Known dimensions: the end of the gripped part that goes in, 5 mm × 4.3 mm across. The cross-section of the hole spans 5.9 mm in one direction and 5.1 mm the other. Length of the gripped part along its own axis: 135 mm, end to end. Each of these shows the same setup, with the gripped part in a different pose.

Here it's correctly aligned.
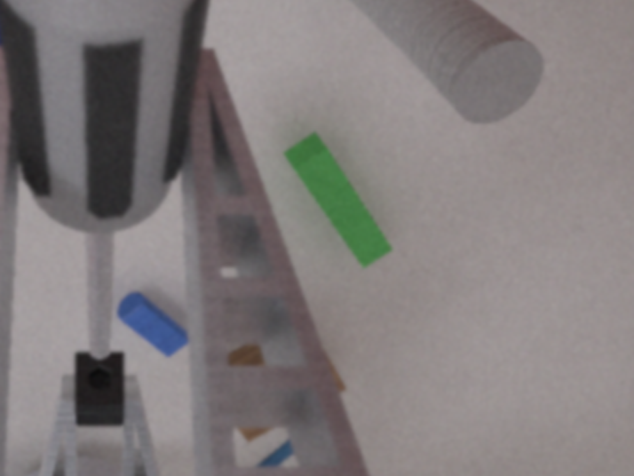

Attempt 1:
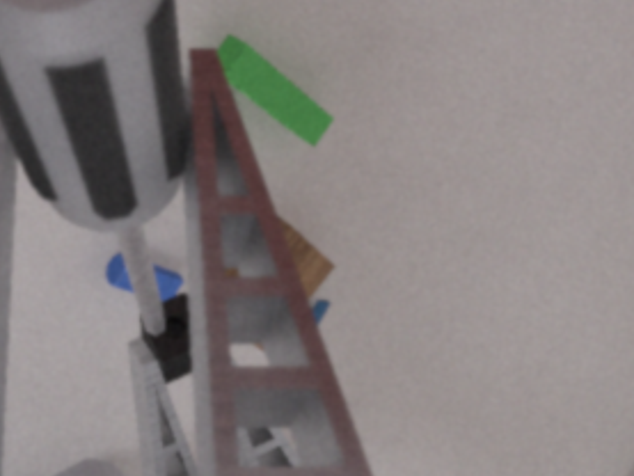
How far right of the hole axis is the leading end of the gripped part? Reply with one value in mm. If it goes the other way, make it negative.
-4.3

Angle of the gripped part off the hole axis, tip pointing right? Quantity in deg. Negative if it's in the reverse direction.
4
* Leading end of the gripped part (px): (155, 325)

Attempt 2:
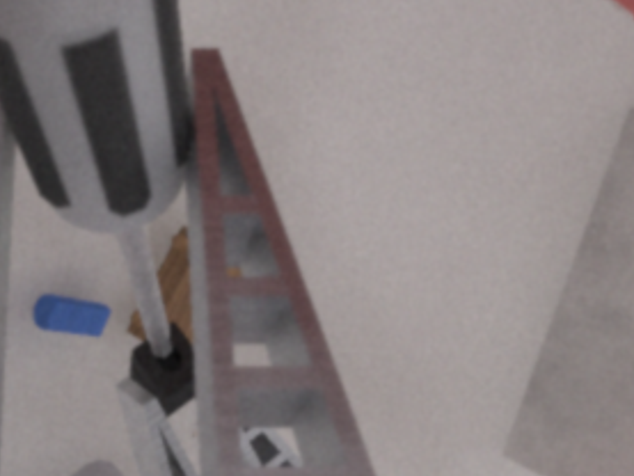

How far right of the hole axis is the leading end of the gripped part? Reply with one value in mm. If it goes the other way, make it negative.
-2.3

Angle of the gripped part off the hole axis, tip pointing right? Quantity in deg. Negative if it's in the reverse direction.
8
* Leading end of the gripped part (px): (161, 347)

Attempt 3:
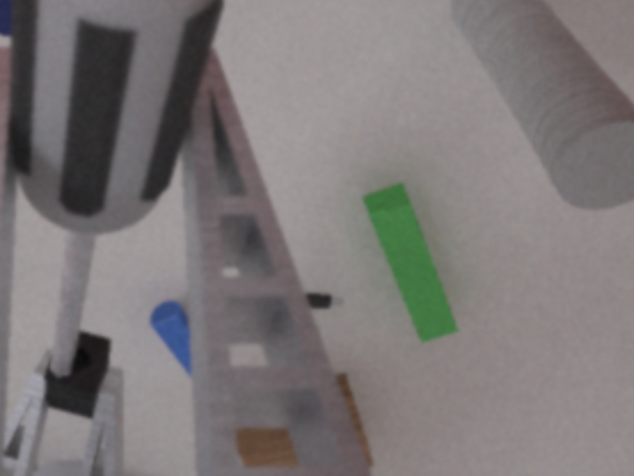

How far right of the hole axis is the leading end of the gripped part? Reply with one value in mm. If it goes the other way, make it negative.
-3.8

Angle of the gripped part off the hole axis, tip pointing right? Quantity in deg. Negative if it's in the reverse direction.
-4
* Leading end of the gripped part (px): (61, 366)

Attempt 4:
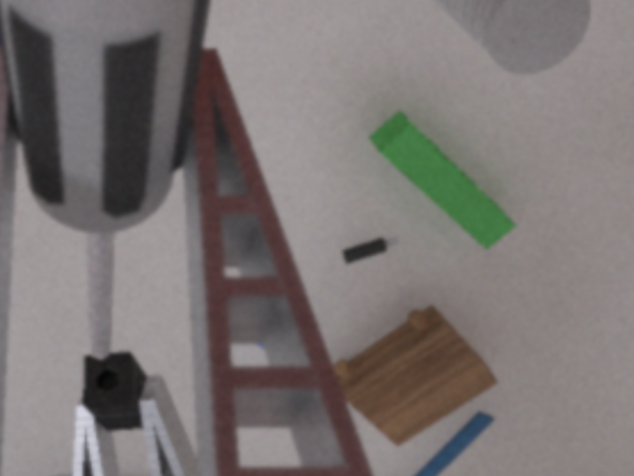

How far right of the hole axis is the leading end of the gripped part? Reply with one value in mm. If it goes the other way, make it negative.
3.5

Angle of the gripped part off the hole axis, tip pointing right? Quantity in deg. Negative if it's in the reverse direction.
-15
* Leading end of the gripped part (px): (100, 349)

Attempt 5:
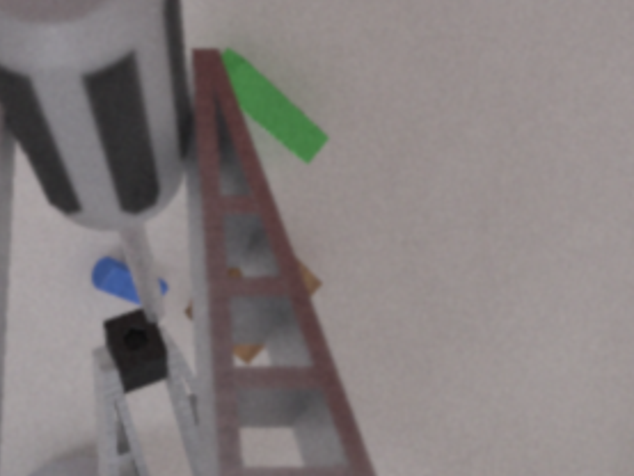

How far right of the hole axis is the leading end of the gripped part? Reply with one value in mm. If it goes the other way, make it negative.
4.7

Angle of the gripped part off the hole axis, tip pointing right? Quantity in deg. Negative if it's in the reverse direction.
5
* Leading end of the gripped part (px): (155, 313)

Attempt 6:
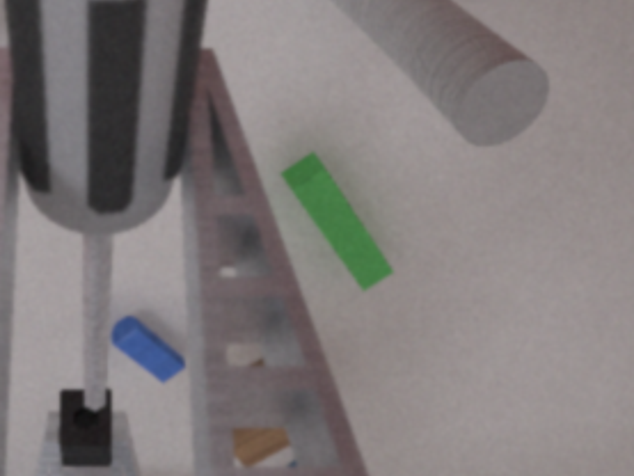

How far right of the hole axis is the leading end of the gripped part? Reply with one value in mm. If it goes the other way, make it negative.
2.2

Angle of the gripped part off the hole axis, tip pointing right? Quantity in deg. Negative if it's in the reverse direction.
-1
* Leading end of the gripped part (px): (94, 400)

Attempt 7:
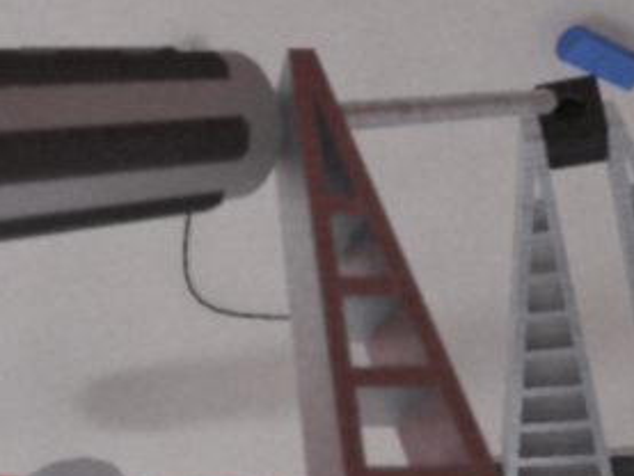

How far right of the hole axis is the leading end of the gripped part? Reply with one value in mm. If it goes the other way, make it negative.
-4.2

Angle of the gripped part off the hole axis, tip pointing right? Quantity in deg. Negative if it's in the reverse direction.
29
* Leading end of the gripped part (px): (546, 100)
